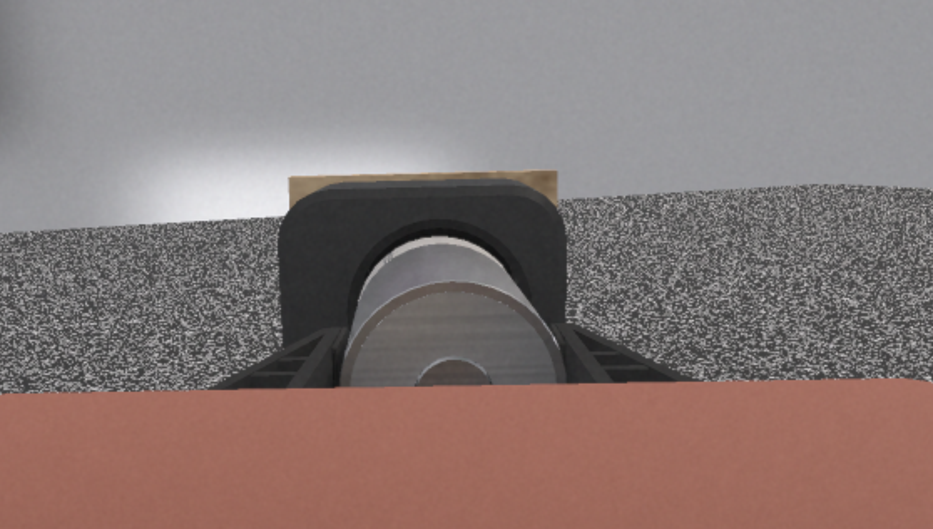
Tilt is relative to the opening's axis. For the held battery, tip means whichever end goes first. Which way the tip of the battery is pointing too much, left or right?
It points too much to the left.
